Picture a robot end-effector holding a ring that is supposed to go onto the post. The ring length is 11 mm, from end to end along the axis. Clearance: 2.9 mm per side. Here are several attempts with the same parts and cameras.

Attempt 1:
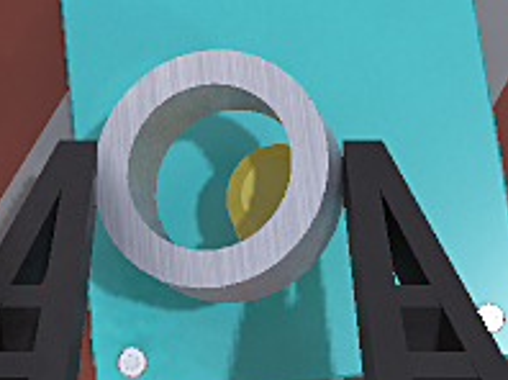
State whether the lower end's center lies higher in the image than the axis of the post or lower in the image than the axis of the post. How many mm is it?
higher, 0.3 mm
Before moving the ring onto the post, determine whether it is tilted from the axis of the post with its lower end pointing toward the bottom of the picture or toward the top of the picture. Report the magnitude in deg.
down, 6°

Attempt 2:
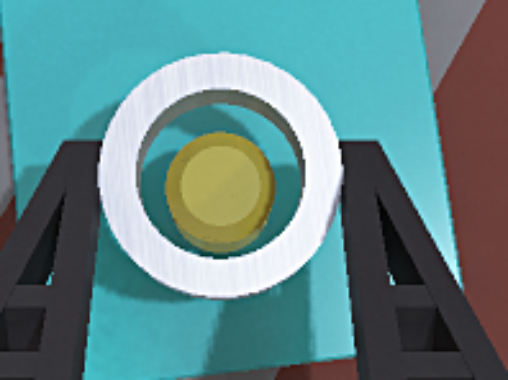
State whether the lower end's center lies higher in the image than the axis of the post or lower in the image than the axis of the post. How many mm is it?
0.0 mm
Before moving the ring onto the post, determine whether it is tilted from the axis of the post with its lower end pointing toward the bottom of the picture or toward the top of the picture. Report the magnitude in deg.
0°

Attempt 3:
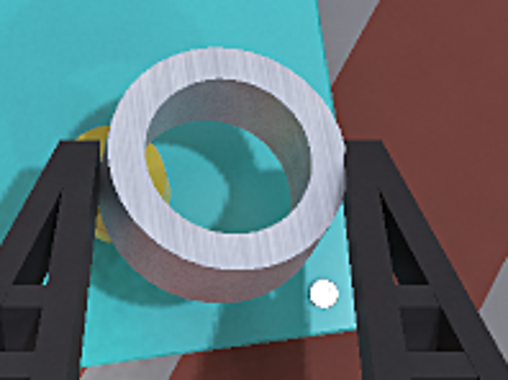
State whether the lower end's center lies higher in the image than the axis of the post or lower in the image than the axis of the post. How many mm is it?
lower, 2.8 mm
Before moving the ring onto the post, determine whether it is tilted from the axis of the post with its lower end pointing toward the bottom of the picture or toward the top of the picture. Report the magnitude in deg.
down, 18°
